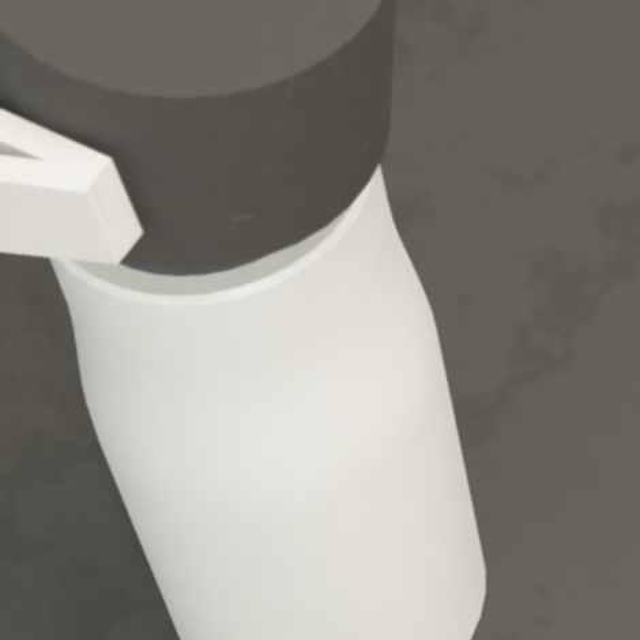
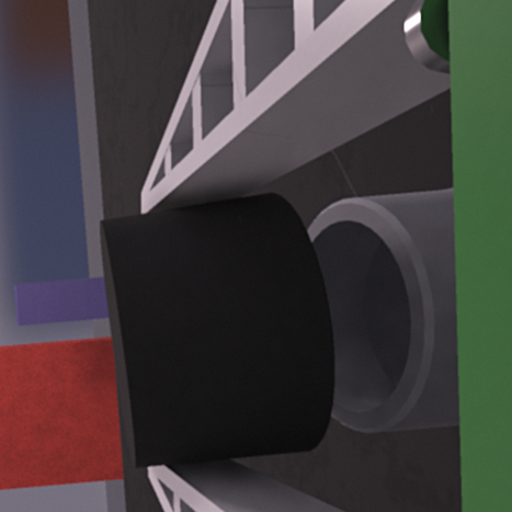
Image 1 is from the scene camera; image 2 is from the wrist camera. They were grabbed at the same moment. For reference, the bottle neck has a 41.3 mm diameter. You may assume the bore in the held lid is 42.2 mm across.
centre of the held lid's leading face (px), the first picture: (190, 107)
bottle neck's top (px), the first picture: (202, 164)
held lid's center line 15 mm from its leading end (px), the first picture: (186, 20)
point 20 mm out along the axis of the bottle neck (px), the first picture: (166, 47)
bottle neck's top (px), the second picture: (344, 316)
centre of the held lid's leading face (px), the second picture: (282, 321)
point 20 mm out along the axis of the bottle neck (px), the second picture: (232, 326)
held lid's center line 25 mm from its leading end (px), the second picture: (140, 340)
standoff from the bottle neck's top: 10.6 mm
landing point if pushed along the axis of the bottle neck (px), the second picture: (341, 316)
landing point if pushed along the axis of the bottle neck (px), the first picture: (209, 168)

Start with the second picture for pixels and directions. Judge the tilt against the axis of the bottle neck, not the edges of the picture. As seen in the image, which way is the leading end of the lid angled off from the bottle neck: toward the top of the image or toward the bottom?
top

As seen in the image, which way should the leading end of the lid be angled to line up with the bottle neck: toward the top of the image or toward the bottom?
bottom

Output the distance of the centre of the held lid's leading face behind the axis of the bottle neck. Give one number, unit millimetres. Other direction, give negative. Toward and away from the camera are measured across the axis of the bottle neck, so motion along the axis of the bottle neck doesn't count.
1.0

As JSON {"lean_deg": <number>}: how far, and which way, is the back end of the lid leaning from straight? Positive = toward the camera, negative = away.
{"lean_deg": -10}

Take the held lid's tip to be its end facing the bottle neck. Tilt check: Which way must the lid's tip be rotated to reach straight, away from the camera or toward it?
The tip must be rotated 10° away from the camera.

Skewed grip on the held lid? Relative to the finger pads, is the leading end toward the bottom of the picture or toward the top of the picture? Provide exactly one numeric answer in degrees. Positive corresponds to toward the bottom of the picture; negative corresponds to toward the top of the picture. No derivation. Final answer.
-6

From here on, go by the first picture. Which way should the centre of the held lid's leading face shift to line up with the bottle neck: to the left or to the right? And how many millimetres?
left, 0.7 mm

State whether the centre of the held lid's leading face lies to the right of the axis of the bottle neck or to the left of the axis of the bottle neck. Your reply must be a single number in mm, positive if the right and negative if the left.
0.7
